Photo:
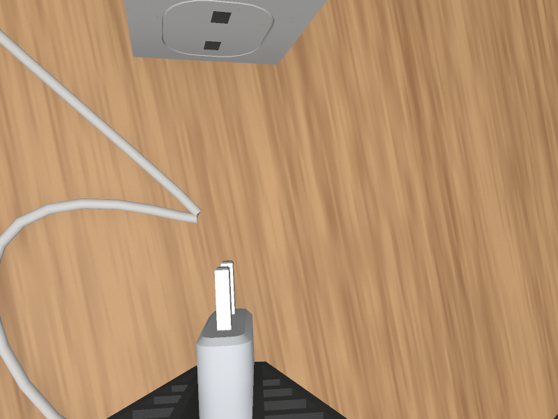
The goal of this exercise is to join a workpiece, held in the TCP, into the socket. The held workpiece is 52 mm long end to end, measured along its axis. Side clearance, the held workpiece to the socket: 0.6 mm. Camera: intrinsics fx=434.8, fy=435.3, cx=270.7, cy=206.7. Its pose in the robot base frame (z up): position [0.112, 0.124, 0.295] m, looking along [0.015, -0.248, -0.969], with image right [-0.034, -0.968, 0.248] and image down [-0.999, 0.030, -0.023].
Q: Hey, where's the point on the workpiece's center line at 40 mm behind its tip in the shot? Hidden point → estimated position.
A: [230, 391]
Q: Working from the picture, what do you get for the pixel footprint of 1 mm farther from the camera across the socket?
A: 1.3
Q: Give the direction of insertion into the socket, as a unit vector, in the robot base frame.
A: [1.00, 0.00, 0.00]
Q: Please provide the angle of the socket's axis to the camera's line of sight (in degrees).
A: 67°
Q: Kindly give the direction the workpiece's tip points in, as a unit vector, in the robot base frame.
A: [1.00, 0.01, -0.03]
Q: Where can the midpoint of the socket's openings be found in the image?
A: [216, 32]
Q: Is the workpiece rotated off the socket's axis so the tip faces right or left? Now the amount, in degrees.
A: Left, 1°
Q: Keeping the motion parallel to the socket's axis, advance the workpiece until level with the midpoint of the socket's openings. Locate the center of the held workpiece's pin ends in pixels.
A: [217, 31]
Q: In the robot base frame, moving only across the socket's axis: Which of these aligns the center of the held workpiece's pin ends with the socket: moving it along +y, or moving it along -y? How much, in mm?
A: +y, 0.2 mm
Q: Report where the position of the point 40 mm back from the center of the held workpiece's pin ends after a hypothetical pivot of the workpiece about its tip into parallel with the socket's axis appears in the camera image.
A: [229, 390]
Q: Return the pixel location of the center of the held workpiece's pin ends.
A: [224, 264]
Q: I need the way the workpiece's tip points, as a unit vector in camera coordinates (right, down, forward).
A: [-0.05, -1.00, 0.04]
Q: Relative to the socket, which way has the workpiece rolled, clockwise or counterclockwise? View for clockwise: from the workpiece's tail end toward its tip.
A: Counterclockwise
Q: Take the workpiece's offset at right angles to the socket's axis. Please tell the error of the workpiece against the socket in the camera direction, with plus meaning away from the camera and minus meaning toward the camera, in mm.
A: -1.2 mm
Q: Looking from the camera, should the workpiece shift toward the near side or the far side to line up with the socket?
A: Far side
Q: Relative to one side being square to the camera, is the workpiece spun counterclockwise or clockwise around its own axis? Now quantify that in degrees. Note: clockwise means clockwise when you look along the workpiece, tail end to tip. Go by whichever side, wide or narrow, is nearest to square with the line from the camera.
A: Counterclockwise, 4°
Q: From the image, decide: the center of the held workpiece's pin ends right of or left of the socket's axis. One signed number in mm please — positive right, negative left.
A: 0.4
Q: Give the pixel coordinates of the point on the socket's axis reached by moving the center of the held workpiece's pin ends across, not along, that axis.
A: [223, 263]
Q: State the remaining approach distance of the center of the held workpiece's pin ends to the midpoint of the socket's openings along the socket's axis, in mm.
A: 74.7 mm
